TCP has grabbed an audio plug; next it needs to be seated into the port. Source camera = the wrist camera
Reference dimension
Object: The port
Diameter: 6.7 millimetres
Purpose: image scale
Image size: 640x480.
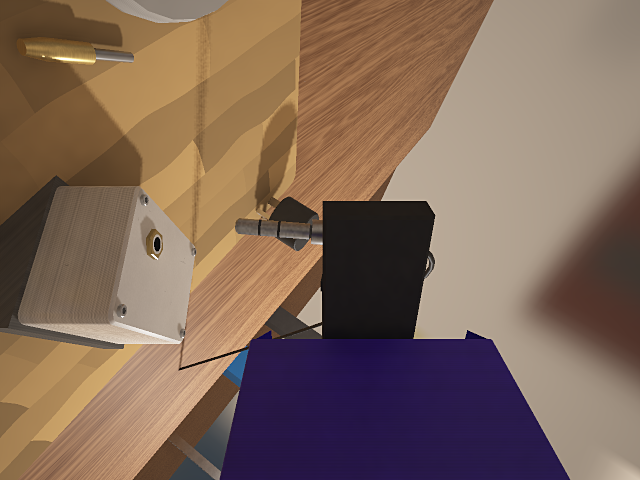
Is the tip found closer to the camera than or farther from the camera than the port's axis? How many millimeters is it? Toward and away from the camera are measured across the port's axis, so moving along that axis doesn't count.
closer, 20.6 mm
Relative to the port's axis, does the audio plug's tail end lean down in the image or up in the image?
down
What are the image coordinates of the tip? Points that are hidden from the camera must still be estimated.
[236, 225]
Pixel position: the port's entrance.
[157, 244]
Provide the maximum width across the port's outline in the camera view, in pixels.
15 px
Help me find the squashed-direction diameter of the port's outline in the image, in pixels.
7 px
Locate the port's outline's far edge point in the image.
[160, 244]
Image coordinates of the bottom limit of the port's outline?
[157, 251]
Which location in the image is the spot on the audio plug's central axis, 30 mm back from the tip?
[311, 231]
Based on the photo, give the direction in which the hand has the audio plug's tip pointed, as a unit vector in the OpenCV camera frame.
[-1.00, -0.08, -0.04]
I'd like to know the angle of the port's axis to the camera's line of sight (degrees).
66 deg
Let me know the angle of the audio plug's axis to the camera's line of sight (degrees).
79 deg
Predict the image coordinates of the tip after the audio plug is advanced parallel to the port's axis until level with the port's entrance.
[133, 225]
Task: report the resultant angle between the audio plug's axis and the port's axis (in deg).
5 deg
